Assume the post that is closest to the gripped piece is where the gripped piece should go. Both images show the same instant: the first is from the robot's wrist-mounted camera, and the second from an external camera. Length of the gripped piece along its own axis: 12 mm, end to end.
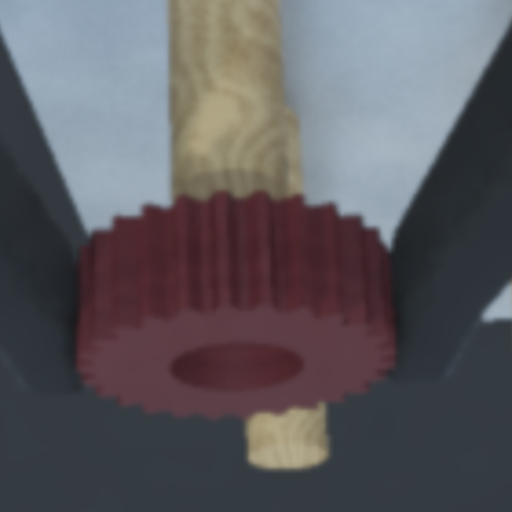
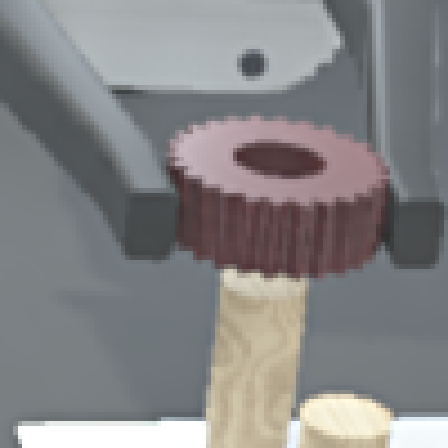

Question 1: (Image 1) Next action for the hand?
It's lined up and straight, so guide it straight on.
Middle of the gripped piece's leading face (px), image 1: [233, 261]
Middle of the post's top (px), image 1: [230, 197]
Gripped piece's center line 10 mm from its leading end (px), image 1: [236, 353]
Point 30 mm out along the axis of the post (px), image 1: [240, 474]
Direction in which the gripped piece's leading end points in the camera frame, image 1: [-0.04, -0.93, 0.36]
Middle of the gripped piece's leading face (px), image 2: [270, 234]
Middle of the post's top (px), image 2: [264, 281]
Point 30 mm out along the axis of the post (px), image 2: [287, 86]
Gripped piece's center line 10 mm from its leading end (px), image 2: [278, 169]
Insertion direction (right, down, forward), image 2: [-0.10, 0.89, 0.44]
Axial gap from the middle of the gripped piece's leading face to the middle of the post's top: 7.4 mm
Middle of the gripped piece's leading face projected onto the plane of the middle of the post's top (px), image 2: [264, 281]
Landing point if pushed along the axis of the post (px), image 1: [230, 197]
